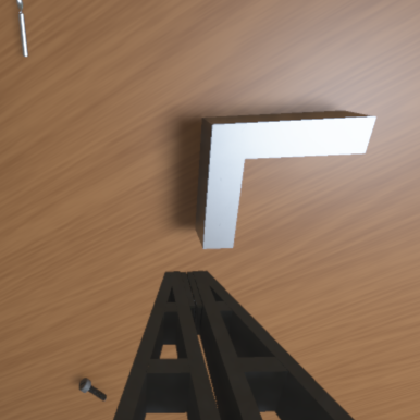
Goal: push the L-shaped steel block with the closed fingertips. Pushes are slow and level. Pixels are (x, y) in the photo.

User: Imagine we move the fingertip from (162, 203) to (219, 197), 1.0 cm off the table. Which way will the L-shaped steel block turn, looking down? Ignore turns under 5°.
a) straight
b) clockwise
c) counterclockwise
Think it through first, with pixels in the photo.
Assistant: In the photo, it goes mostly right.
The center of mass is at (252, 162). Projected to the push's height, it's at (249, 159).
The push's line passes below the center of mass.
Pushing right, below the center of mass, turns it counterclockwise.
Answer: c
